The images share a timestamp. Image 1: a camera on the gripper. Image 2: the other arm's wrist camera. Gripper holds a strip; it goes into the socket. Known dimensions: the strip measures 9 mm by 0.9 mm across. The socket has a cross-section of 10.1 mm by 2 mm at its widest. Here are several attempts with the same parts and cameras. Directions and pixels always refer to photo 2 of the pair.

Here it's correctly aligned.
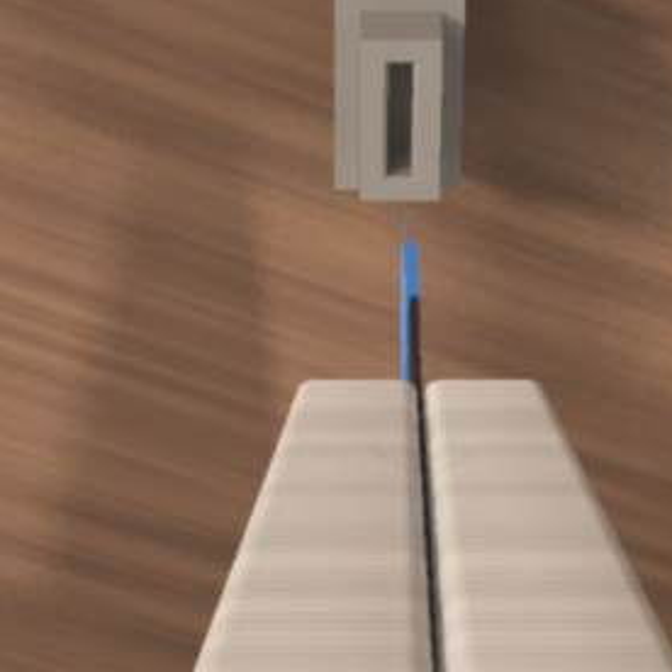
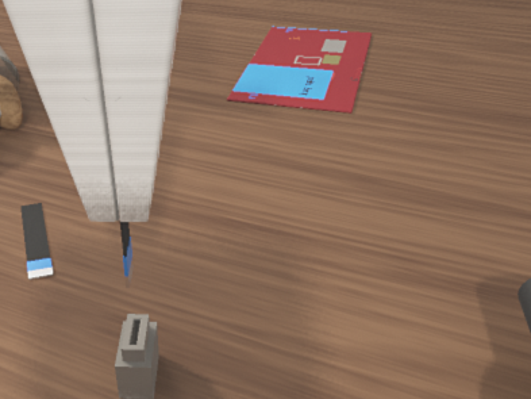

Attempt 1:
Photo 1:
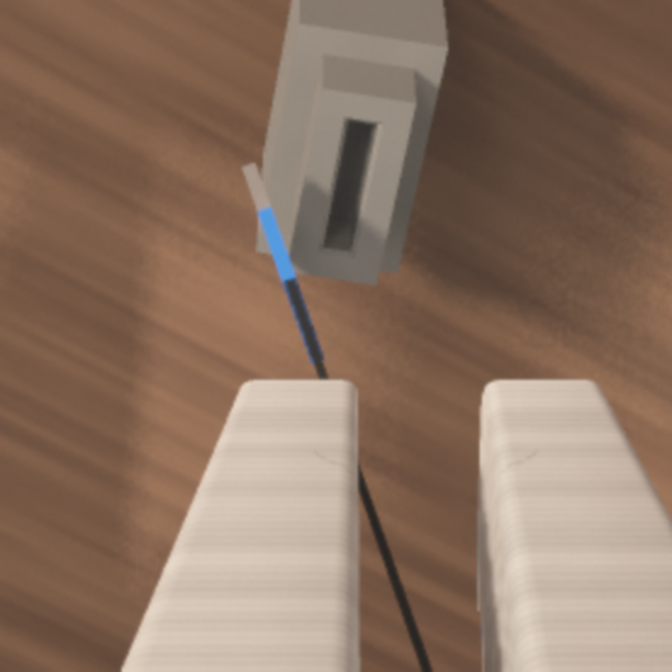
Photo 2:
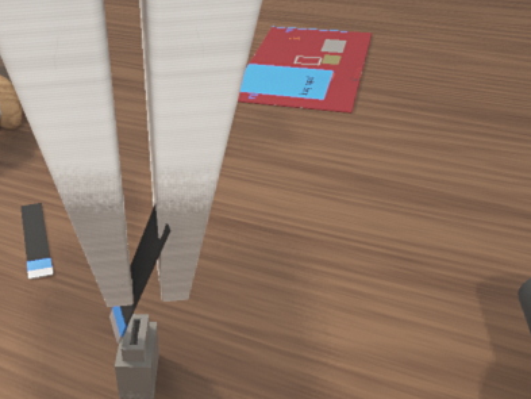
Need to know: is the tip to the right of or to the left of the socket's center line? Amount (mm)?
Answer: 5.8 mm left
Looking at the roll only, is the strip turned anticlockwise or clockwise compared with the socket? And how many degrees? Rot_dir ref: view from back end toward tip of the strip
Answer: 24.2 degrees anticlockwise
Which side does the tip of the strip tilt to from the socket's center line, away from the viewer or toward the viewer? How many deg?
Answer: 17.2 degrees away
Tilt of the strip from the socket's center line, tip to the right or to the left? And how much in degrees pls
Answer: 16.0 degrees left
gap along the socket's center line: 1.8 mm
